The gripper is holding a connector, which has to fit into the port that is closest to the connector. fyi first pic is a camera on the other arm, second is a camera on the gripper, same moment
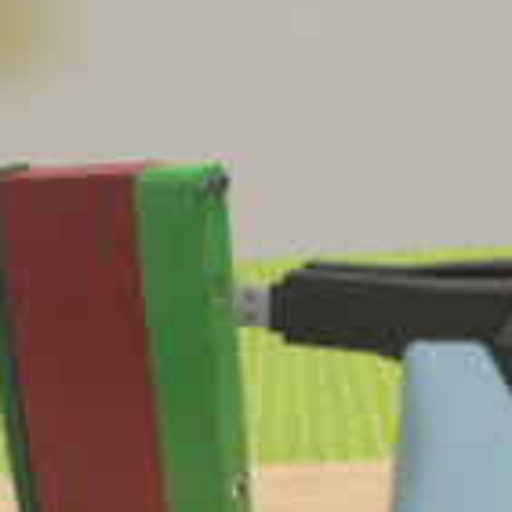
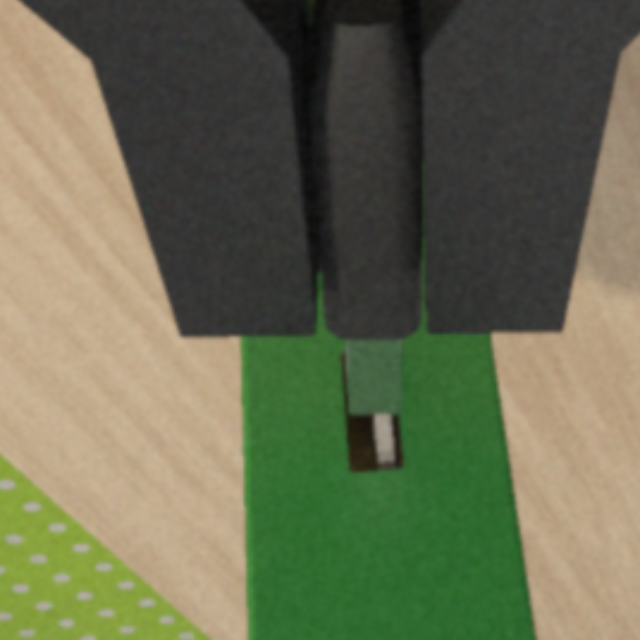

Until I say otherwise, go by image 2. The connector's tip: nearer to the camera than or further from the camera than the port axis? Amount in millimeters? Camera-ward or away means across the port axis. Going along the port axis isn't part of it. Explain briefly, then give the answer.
Image 2: tip at [376, 357], port at [371, 409]
Image 1: tip at [233, 304], port at [221, 294]
Let g be the gap along the axis, d the offset away from image 2's camera, and s the offset to the right in image 2
s ≈ 0.7 mm
In image 2 it looks 4.4 mm out along the axis: 0.52 g + 0.85 d = 4.4
In image 1 it looks 3.8 mm out along the axis: 0.92 g + 0.09 d - 0.37 s = 3.8
Solving: g = 4.2 mm, d = 2.6 mm
So: 2.6 mm further

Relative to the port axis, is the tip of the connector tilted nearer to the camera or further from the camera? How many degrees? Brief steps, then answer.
If it were straight, the connector would be seen about 34° from end-on
It's seen about 36° from end-on
Its back end leans 36 - 34 = 2° further from the camera, so its tip points nearer to the camera
So: 2 degrees nearer

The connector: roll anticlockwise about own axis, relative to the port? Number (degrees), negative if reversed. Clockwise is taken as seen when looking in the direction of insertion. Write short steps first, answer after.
Across its tip, its midline runs from [350, 357] to [402, 356]
Matched to the port, that would run from [350, 359] to [402, 355]
So it's rolled about 5° clockwise
So: -5

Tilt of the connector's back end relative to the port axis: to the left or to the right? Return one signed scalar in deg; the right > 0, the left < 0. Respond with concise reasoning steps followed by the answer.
Tip at [376, 357]
30 mm back along its center line: [368, 111]
If it were straight, that would be at [363, 124]
The difference has a component of 5.7 px to the right
At about 13.91 px/mm, that's 5.7 / 13.91 = 0.4 mm
Its back end leans asin(0.4 / 30) = 1° that way, so its tip points to the left
So: 1
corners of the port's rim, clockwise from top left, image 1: [216, 276], [222, 272], [225, 312], [220, 317]
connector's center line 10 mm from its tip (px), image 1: [266, 306]
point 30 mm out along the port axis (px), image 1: [319, 296]
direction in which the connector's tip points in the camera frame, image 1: [-0.92, -0.09, 0.37]
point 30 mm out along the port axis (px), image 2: [358, 189]
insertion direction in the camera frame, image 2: [0.01, 0.65, 0.76]
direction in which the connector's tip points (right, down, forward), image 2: [0.00, 0.68, 0.73]
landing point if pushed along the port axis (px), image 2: [378, 382]
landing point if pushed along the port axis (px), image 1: [221, 304]

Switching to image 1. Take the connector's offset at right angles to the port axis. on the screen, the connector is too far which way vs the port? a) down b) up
a

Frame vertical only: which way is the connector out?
Toward the bottom
